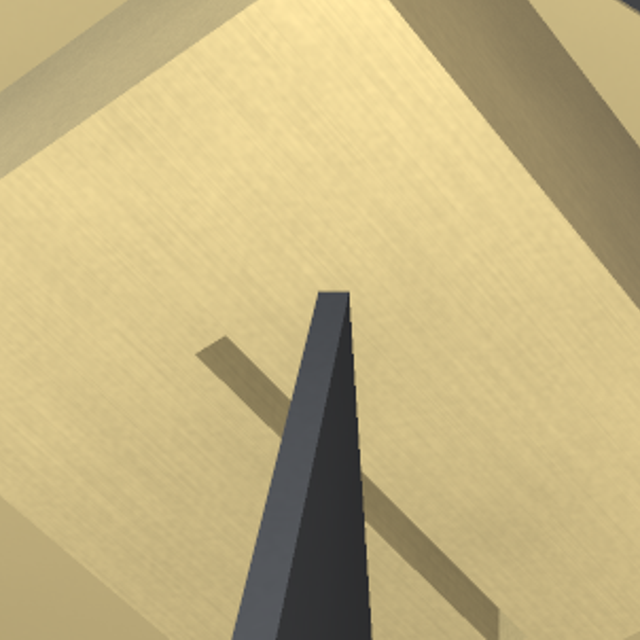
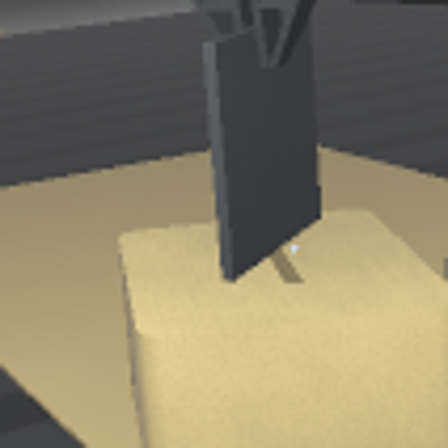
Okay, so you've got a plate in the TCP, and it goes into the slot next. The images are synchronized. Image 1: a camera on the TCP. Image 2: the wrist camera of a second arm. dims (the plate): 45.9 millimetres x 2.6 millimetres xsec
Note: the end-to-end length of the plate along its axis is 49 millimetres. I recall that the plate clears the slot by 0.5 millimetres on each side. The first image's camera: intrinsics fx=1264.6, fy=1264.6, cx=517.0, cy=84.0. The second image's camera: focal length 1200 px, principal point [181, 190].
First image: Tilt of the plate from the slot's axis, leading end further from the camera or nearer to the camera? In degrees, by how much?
1° further
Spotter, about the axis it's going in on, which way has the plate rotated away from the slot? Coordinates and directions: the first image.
Clockwise
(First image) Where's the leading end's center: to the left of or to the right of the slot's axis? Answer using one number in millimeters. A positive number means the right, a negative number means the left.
-2.3
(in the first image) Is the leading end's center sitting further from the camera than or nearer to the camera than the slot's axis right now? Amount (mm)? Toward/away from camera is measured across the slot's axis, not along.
2.7 mm nearer
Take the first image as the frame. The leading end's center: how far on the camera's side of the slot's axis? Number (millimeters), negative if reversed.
2.7
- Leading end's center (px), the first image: [349, 496]
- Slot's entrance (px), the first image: [372, 505]
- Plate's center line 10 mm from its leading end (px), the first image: [335, 579]
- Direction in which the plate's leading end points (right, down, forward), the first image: [0.00, -0.42, 0.91]
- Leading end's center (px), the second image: [275, 247]
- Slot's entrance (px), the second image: [274, 251]
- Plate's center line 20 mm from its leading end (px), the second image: [269, 158]
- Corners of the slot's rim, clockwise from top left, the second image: [249, 225], [264, 223], [303, 282], [285, 284]
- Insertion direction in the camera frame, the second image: [0.08, 0.97, 0.23]
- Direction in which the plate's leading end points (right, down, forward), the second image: [0.09, 0.96, 0.25]
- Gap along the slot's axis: 1.9 mm
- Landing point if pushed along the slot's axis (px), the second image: [276, 255]
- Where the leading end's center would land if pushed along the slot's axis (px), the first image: [351, 481]
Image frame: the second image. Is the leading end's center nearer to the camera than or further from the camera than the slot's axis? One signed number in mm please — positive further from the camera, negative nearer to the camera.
-3.5
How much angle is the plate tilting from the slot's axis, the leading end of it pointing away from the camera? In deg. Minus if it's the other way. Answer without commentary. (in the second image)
1
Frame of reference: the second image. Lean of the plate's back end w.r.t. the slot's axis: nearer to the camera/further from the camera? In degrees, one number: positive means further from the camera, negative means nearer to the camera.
-1
